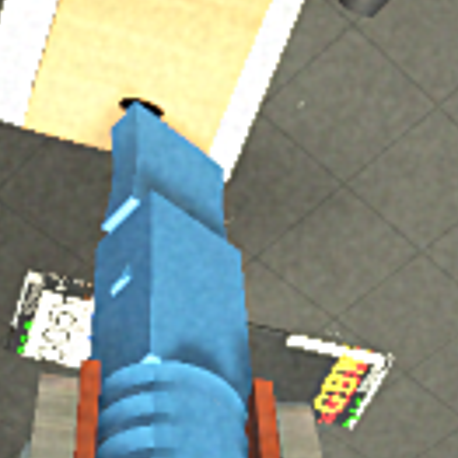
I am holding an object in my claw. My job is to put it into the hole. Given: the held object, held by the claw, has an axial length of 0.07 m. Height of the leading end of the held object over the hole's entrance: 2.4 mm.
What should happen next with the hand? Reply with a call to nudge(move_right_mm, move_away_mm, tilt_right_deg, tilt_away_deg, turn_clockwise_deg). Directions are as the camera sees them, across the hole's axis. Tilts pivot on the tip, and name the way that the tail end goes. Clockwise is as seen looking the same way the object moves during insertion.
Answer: nudge(-3.5, -1.4, 0, 0, -22)
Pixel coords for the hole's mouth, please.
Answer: [141, 108]
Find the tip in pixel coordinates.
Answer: [168, 127]
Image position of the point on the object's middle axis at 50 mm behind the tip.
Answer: [170, 398]
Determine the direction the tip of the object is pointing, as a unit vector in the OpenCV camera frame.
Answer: [-0.02, -0.58, 0.82]
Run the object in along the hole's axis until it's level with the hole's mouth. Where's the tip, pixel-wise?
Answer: [167, 118]
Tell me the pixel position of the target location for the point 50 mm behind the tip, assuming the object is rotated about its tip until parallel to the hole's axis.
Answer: [170, 398]
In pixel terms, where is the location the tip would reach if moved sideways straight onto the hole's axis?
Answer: [141, 117]
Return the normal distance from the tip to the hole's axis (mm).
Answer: 3.8 mm
